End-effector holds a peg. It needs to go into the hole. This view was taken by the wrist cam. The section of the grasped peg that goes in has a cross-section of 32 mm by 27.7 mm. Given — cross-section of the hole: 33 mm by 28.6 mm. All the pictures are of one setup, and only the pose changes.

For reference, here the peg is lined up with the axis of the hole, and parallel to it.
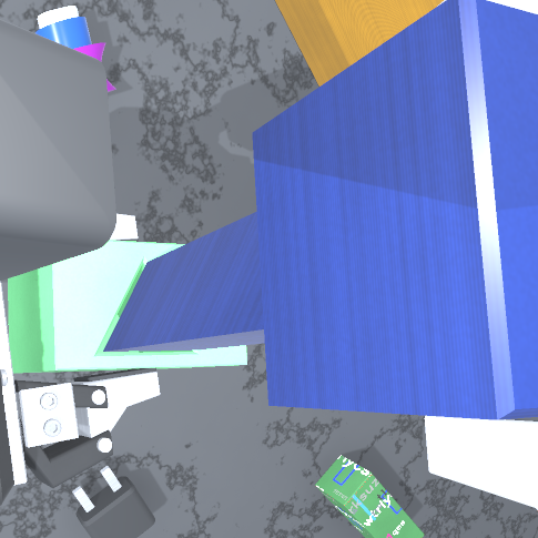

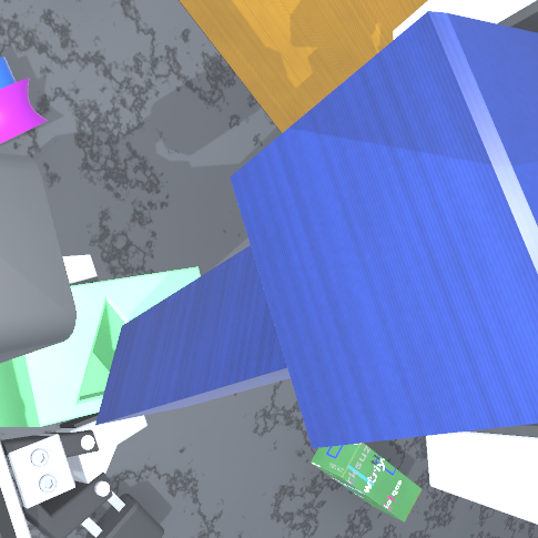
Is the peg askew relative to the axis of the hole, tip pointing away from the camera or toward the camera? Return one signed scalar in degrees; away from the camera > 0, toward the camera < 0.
-3.5

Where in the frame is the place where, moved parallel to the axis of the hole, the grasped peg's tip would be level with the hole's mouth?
[125, 386]

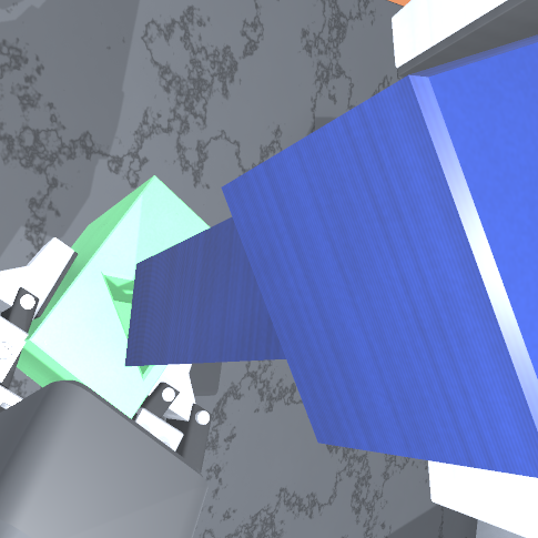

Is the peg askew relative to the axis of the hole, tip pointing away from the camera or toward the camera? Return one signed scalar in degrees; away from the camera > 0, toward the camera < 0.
+0.7

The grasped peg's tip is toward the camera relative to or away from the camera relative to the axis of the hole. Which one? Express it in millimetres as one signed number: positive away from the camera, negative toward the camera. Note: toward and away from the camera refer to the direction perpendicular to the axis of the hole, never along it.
+1.8

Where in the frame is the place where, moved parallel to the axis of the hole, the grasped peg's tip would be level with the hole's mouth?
[157, 319]

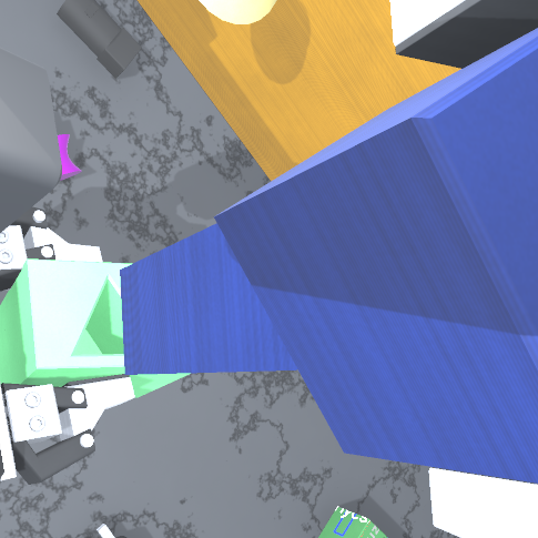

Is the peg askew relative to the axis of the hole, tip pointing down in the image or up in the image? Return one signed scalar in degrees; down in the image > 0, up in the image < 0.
-12.7

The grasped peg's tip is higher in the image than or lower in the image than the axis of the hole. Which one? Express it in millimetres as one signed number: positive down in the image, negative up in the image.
+6.6

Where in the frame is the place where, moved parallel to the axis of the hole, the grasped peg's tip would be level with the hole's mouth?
[117, 345]

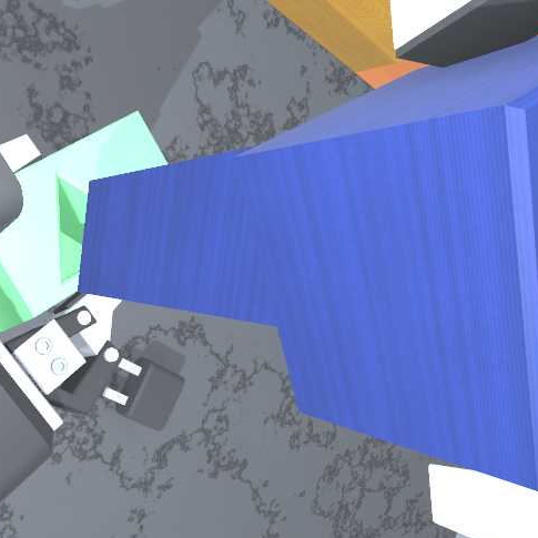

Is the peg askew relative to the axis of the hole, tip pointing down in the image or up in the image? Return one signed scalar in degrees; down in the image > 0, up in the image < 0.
-13.0

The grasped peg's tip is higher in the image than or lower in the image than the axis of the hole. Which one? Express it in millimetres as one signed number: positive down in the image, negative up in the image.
+5.6

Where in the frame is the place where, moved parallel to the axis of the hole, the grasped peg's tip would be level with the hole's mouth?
[100, 247]

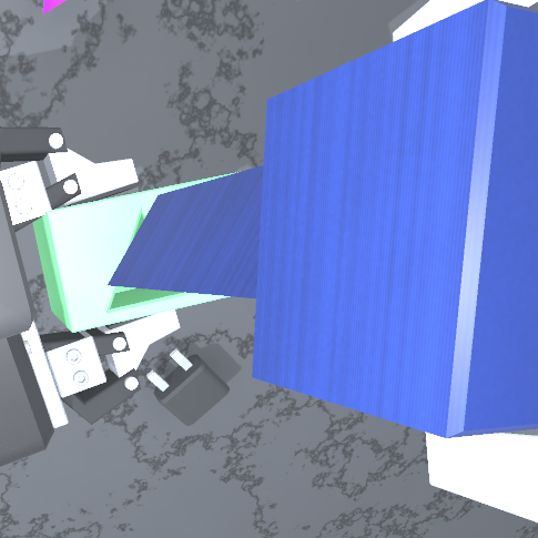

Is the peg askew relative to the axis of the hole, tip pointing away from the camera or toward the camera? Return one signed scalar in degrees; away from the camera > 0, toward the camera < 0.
-8.8

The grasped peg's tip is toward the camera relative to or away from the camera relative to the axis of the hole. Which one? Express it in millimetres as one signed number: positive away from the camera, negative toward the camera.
-2.4

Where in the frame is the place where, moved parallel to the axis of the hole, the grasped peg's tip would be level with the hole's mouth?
[147, 255]

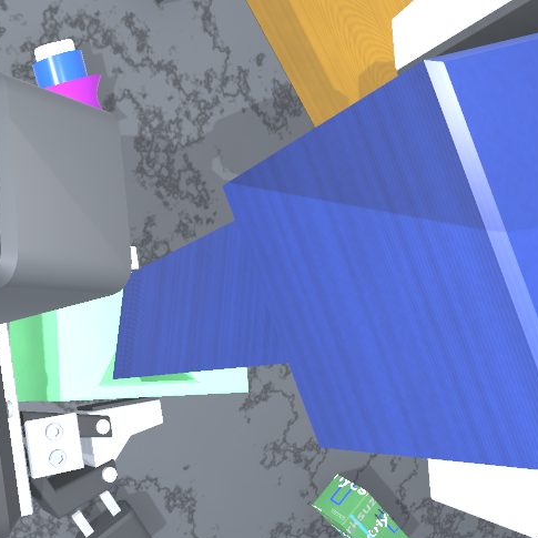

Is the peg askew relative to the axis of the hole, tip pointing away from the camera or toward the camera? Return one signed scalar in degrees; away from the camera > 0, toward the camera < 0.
0.0

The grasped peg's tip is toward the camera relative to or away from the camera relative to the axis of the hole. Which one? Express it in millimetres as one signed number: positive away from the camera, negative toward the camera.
-2.3

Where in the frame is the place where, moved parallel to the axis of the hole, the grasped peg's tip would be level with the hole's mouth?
[139, 334]

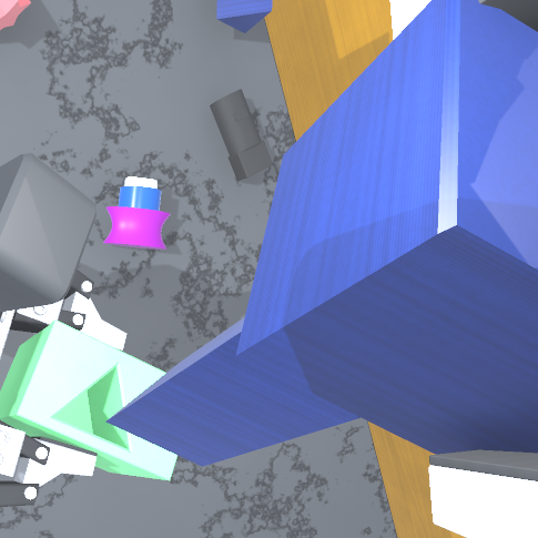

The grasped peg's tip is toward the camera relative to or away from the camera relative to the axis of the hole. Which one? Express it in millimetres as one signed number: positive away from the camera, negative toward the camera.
-0.7

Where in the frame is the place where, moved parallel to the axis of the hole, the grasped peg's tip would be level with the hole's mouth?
[101, 421]
